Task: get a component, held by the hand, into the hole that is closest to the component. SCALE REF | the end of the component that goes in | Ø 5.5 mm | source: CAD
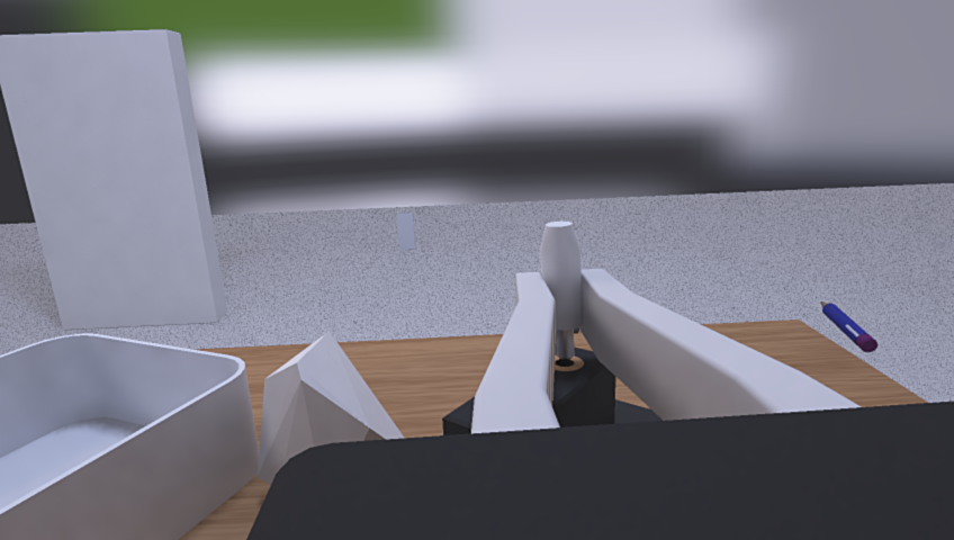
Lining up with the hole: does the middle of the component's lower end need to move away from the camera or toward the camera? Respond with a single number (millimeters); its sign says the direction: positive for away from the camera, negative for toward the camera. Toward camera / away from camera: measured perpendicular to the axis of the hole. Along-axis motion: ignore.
-0.5
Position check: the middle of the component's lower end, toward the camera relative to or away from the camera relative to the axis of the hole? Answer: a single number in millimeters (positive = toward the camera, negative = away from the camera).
-0.5
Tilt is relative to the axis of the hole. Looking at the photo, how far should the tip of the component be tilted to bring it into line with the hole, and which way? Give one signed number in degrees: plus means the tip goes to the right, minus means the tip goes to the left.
-2.8°
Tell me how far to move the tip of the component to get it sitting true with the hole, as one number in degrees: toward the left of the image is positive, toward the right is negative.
2.8°
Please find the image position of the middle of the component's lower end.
[565, 357]
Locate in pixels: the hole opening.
[564, 362]
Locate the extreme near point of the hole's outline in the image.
[564, 367]
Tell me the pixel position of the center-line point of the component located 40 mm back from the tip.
[558, 227]
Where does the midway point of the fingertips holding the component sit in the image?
[559, 301]
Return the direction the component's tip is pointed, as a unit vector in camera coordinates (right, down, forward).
[0.09, 0.96, 0.28]
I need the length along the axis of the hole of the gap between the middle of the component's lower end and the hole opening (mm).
1.7 mm
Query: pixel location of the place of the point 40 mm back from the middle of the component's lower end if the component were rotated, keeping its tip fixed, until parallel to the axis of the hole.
[565, 226]
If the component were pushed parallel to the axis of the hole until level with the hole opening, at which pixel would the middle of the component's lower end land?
[565, 362]
